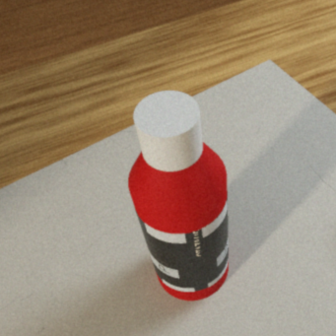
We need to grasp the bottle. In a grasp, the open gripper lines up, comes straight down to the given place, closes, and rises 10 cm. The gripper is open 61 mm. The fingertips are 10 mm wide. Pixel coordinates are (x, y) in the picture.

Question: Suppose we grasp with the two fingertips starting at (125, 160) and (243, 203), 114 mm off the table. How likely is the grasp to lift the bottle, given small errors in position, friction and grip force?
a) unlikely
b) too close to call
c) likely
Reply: b
